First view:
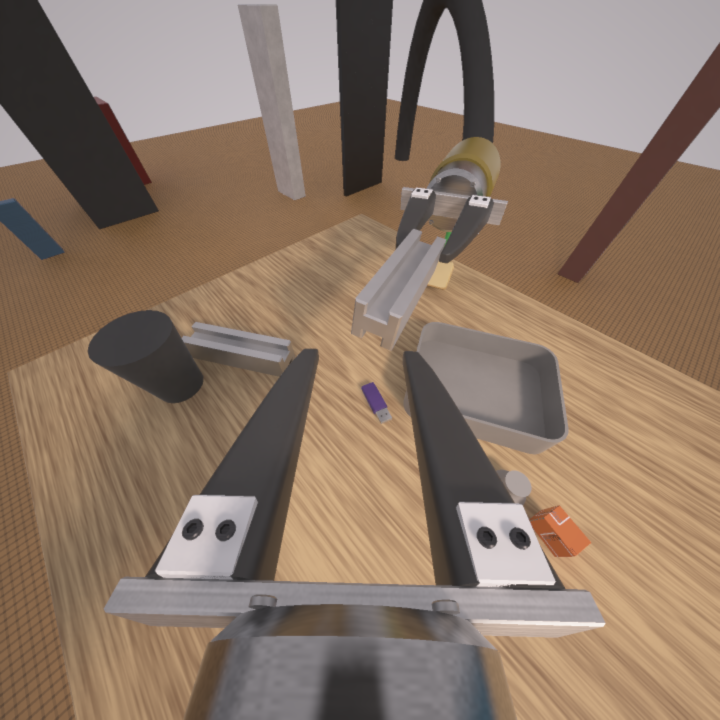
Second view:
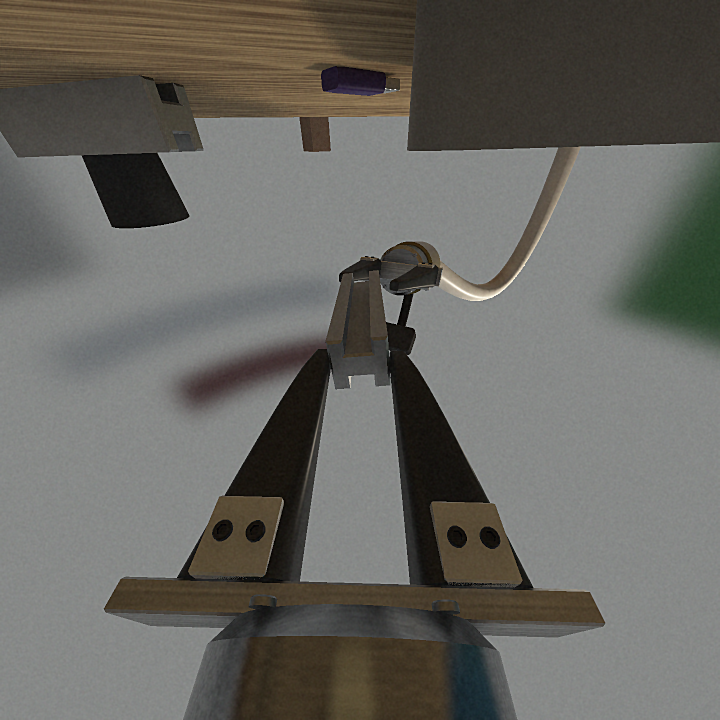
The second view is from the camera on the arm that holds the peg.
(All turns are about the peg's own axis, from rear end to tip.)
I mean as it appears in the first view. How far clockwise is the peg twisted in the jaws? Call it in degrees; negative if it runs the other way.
7
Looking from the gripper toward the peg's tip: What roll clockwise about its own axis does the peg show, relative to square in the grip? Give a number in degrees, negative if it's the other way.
-7
